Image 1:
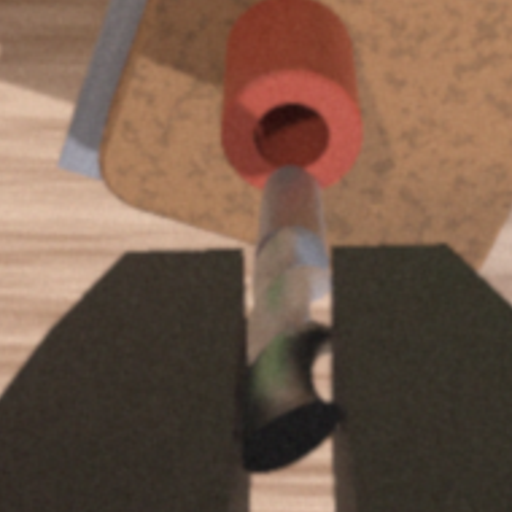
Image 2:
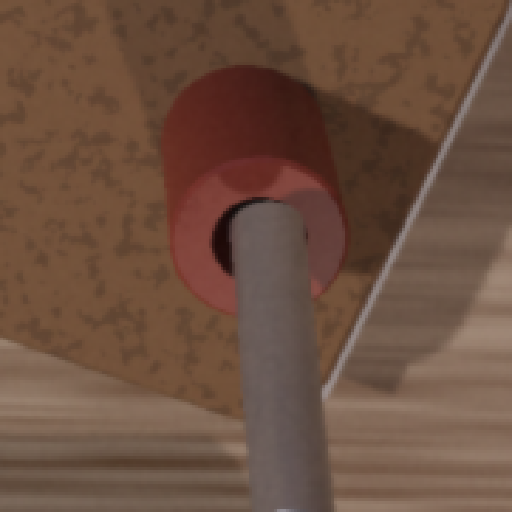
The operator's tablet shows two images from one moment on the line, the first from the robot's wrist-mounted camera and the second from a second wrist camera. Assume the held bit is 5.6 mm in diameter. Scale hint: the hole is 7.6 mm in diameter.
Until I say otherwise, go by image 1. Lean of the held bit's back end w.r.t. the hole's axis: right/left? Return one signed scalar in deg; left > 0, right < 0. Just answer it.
0.3
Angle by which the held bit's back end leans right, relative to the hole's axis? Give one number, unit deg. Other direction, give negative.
-0.3
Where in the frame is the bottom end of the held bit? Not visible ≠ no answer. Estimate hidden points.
(291, 193)
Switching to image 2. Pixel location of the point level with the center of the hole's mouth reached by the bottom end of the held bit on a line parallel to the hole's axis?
(262, 197)
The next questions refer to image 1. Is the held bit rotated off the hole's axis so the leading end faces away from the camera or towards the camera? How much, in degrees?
20.1 deg away
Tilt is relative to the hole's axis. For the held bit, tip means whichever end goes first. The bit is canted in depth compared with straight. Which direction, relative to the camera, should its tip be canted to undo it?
Toward the camera
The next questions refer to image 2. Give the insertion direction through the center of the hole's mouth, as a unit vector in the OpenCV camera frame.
[0.00, -0.35, 0.94]
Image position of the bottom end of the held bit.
(267, 222)
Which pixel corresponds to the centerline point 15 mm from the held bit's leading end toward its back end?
(280, 370)
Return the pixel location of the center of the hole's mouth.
(259, 240)
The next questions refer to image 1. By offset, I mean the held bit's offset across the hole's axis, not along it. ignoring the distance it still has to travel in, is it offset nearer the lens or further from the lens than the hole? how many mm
further from the lens, 3.8 mm
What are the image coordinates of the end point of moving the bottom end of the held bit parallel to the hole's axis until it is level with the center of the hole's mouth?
(290, 169)
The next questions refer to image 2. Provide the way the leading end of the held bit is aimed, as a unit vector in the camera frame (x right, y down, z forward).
[-0.01, -0.65, 0.76]
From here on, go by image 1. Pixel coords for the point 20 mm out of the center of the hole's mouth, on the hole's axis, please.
(295, 244)
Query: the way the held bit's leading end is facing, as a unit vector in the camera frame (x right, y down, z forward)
[-0.03, -0.13, 0.99]
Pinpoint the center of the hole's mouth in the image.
(291, 136)
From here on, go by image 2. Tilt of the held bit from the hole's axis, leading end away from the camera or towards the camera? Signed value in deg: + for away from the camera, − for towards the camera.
-19.9
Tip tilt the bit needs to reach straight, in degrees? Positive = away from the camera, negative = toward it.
+19.9°
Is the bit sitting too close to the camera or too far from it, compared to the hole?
Too close
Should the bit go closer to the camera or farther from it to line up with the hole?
Farther
